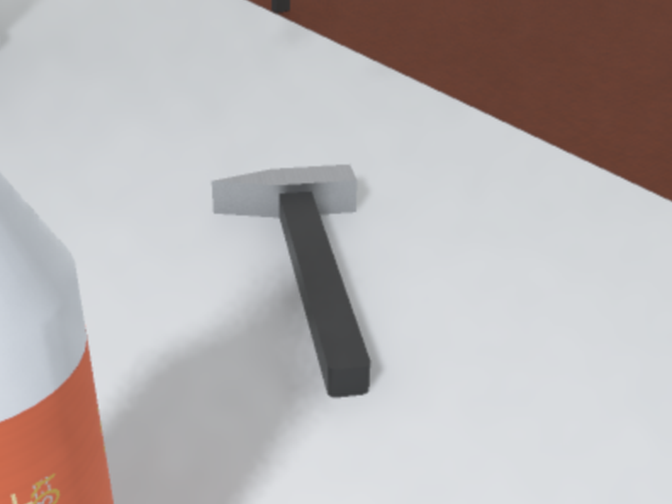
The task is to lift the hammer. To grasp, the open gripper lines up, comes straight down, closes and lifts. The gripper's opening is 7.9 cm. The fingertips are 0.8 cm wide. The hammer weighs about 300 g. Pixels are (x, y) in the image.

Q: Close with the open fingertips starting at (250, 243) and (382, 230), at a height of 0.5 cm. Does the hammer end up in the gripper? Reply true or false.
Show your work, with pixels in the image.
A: Way in: clear.
The fingers overlap it by 1.1 cm from their tips.
Width at the pads: 2.0 cm
Once gripped, the pads press on it head-on.
Weight: about 300 g
Center of mass: (299, 200), 3.6 cm horizontally from the middle of where it's gripped
The pads can hold that.
Answer: true
